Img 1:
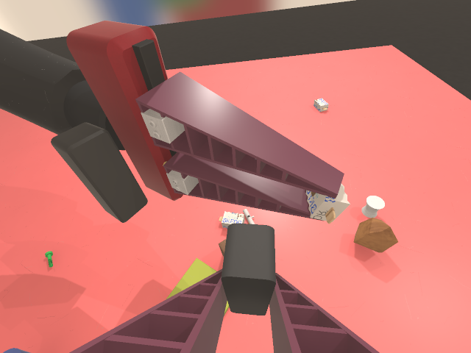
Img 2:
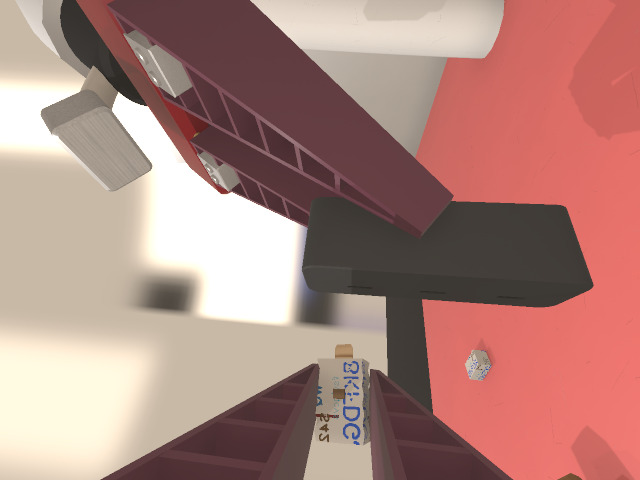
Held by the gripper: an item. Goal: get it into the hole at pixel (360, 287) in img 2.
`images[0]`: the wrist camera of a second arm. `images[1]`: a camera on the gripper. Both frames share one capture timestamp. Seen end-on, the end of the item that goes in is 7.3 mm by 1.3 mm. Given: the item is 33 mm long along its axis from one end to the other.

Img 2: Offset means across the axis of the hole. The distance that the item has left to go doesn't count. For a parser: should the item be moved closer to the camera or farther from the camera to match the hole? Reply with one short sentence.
It should be moved closer to the camera.
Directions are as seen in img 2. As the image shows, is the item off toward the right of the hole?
No
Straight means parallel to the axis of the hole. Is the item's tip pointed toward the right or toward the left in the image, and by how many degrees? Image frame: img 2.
Toward the left, 3°
